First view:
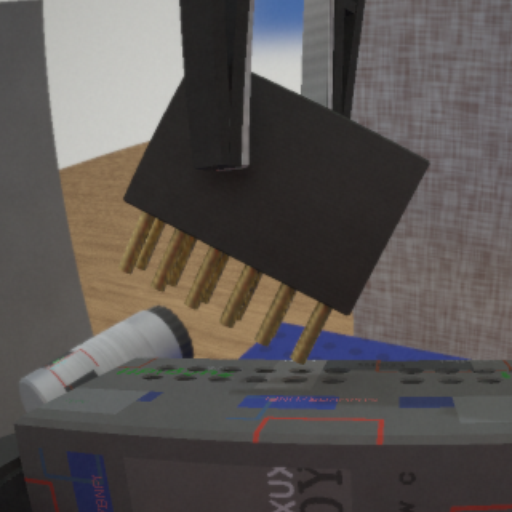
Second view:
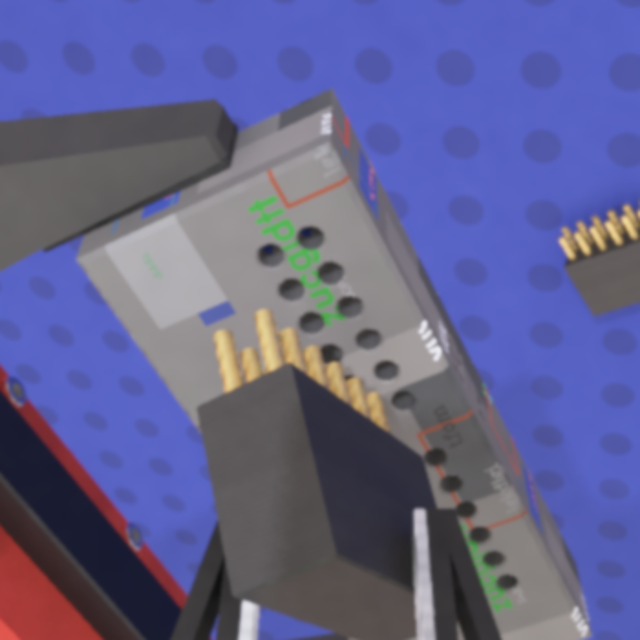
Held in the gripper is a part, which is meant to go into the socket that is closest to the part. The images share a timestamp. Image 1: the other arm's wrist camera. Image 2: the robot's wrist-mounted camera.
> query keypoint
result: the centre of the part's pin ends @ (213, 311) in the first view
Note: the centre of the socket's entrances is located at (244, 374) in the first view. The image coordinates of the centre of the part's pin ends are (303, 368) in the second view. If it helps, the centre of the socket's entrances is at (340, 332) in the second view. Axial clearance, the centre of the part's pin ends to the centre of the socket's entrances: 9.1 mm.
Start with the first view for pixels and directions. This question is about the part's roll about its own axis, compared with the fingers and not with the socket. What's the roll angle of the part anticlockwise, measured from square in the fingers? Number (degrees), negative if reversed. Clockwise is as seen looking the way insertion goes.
29

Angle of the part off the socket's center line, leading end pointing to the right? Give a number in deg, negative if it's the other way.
-27

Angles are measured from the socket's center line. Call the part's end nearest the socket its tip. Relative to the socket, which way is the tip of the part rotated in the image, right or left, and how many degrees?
Left, 27 degrees

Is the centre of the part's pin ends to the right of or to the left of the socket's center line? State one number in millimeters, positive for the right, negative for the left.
-3.7

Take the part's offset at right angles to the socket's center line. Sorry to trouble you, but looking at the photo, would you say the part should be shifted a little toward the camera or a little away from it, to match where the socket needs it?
away

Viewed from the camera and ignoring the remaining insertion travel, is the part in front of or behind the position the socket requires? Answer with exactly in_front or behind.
in_front

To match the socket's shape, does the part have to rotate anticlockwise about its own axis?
No
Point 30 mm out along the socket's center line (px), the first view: (238, 152)
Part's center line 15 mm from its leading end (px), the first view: (263, 207)
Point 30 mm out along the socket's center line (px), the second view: (338, 498)
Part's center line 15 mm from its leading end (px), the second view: (332, 486)
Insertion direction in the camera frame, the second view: [0.00, -0.61, 0.79]
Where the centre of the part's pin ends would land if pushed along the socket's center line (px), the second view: (305, 324)
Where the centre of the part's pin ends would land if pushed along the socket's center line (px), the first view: (217, 379)

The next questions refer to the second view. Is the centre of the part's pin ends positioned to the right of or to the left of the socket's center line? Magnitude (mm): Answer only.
4.2 mm left
